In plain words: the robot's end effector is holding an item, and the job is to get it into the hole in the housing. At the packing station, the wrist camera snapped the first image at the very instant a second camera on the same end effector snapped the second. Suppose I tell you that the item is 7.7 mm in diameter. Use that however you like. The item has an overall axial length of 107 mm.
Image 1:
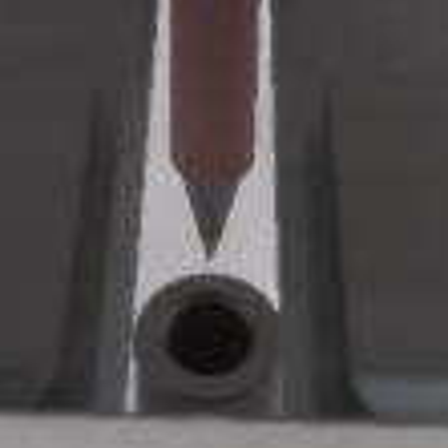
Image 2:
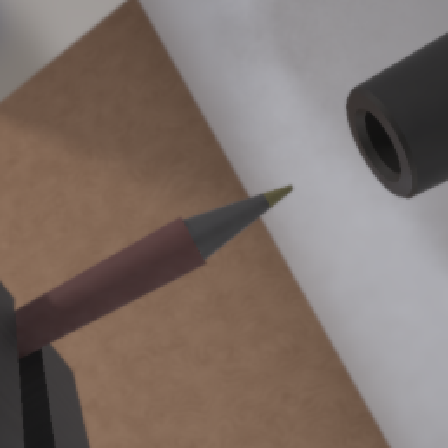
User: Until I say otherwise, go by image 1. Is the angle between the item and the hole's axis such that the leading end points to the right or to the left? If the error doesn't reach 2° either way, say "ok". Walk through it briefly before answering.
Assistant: Leading end at x=210, y=257
20 mm back along its center line: x=213, y=96
If it were straight, that would be at x=213, y=96
The difference has a component of 0.0 px to the right
At about 11.43 px/mm, that's 0.0 / 11.43 = 0.0 mm
Its back end leans asin(0.0 / 20) = 0° that way
Final answer: ok
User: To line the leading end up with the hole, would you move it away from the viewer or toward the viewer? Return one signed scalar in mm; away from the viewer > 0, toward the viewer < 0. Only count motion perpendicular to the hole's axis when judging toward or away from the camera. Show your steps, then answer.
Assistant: Image 1: leading end at x=210, y=257, hole at x=209, y=332
Image 2: leading end at x=292, y=186, hole at x=376, y=145
Let g be the gap along the axis, d the offset away from image 1's camera, and s the offset to the right in image 1
s ≈ -0.1 mm
In image 1 it looks 6.4 mm out along the axis: 0.61 g + 0.79 d = 6.4
In image 2 it looks 9.1 mm out along the axis: 0.97 g + 0.22 d - 0.13 s = 9.1
Solving: g = 9.1 mm, d = 1.1 mm
Final answer: -1.1
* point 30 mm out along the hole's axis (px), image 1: x=214, y=96
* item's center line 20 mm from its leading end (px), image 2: x=148, y=264
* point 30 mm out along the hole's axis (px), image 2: x=144, y=270
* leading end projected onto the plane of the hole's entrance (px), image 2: x=372, y=143
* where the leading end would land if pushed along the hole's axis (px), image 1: x=208, y=322
